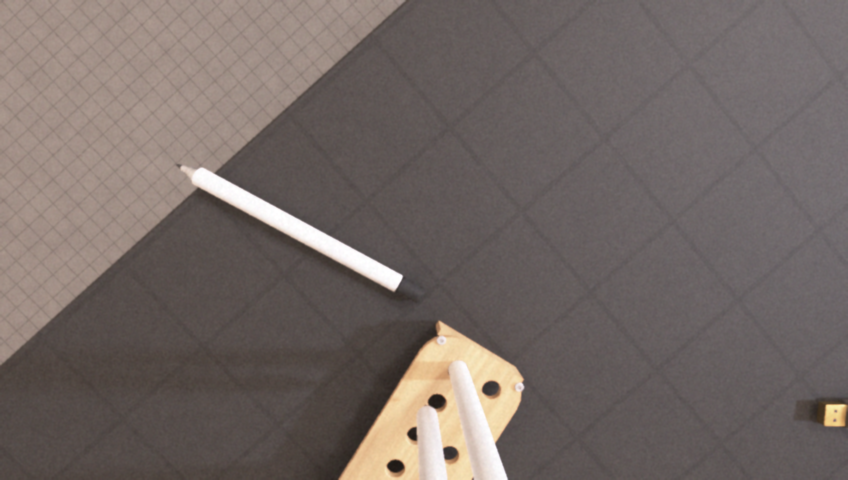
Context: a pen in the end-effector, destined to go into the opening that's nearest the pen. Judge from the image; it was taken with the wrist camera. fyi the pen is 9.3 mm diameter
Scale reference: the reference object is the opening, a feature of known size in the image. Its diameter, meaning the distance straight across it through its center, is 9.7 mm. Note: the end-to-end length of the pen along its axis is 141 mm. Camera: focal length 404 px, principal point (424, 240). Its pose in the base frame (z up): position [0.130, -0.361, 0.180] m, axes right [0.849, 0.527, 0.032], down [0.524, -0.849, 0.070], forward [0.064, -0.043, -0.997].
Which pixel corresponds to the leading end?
(425, 405)
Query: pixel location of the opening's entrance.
(436, 403)
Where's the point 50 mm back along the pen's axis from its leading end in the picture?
(431, 462)
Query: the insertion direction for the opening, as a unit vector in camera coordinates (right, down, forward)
[-0.03, -0.07, 1.00]
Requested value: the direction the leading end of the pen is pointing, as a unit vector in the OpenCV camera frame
[-0.04, 0.00, 1.00]
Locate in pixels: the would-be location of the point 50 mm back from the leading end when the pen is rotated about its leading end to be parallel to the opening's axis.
(430, 472)
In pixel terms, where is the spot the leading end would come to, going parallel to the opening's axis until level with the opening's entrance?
(425, 399)
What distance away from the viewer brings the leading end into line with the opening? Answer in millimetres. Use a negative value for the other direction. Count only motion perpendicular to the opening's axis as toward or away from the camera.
+3
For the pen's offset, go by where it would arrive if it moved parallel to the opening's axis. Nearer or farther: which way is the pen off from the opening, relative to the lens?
Nearer
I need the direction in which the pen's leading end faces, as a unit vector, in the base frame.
[0.03, -0.06, -1.00]
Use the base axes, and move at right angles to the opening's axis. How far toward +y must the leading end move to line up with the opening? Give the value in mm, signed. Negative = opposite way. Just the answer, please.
+1
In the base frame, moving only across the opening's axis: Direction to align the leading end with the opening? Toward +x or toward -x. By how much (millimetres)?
+x, 6 mm
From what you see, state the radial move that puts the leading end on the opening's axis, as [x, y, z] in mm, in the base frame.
[6.1, 1.2, 0.0]
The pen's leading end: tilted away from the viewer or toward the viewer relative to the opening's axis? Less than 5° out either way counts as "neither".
neither
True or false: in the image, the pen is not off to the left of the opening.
False
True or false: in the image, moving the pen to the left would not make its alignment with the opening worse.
False
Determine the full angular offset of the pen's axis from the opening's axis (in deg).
3.9°
